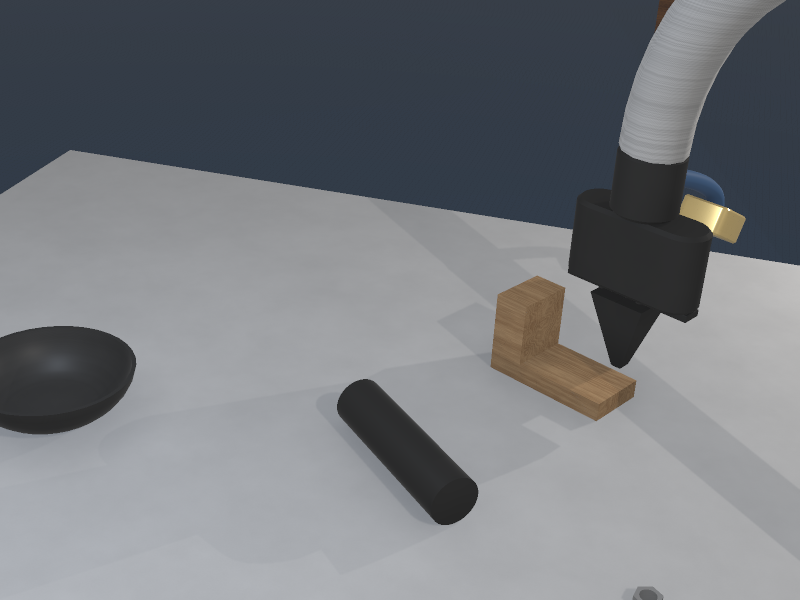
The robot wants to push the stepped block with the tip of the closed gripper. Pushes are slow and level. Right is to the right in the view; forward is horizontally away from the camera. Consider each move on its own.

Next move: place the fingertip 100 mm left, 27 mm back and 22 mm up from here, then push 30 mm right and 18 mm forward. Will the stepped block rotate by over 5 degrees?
No

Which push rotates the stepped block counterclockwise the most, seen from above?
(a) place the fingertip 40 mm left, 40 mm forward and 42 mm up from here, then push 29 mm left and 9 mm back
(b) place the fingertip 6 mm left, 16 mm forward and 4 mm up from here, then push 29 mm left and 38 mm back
(a)

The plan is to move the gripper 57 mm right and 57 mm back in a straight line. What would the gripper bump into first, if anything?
Nothing

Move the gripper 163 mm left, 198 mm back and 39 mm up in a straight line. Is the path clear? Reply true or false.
false

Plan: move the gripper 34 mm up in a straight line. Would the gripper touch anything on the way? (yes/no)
no
